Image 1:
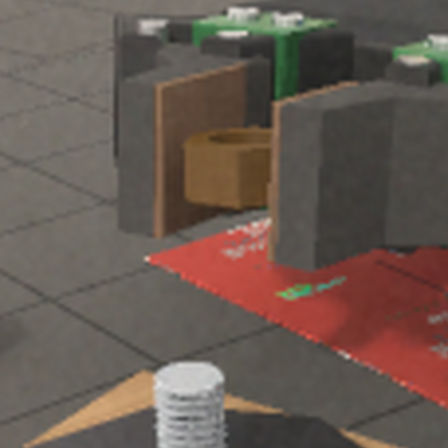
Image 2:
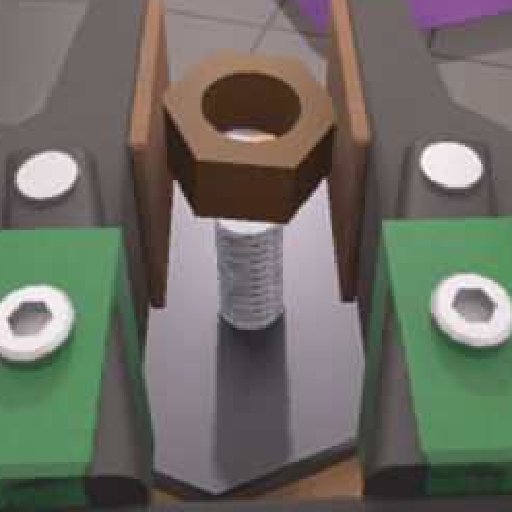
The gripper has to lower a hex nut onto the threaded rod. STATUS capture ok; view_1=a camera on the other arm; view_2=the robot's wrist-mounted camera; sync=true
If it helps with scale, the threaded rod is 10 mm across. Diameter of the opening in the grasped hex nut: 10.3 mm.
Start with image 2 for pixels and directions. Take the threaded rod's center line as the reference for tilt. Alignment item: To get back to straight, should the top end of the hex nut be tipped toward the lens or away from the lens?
The top end should be tipped 7° away from the lens.

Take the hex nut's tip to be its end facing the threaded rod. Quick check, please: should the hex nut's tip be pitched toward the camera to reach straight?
Yes

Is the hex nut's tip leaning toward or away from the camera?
It's leaning away from the camera.

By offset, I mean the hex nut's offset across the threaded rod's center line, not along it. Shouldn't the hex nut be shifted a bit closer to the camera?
No

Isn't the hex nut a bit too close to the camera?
Yes

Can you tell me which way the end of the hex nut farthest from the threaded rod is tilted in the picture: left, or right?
Right

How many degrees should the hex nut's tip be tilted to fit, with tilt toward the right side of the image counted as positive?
4°
